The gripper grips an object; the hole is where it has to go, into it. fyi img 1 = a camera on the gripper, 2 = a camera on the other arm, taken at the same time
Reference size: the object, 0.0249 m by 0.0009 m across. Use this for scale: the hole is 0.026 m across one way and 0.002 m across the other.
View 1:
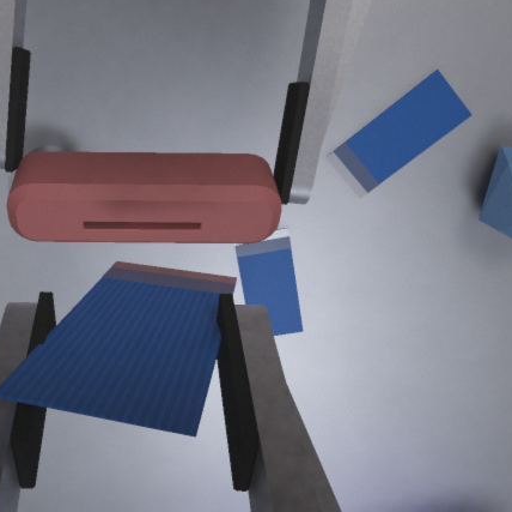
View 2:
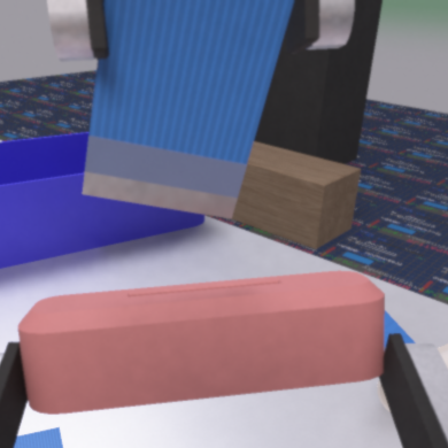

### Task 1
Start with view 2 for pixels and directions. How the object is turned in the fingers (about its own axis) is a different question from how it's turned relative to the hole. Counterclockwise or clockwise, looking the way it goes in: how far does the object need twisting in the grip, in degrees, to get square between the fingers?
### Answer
counterclockwise, 3 degrees
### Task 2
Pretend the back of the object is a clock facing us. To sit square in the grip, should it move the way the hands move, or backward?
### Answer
It should move backward, 3°.
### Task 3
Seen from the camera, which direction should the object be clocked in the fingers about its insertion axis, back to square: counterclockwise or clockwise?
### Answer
counterclockwise
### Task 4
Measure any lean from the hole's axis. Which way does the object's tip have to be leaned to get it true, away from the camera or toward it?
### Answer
Toward
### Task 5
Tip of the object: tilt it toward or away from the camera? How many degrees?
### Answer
Toward, 23°
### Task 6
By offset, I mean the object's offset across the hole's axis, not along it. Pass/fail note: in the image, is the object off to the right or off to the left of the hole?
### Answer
Off to the left
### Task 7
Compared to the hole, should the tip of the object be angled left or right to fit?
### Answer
Right.
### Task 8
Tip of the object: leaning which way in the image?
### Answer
Left
